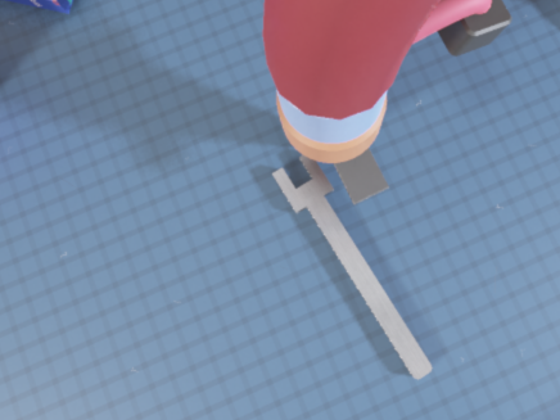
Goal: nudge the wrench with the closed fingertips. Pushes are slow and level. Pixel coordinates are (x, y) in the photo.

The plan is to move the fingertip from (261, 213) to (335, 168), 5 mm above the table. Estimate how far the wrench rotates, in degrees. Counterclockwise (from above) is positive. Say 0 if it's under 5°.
-24
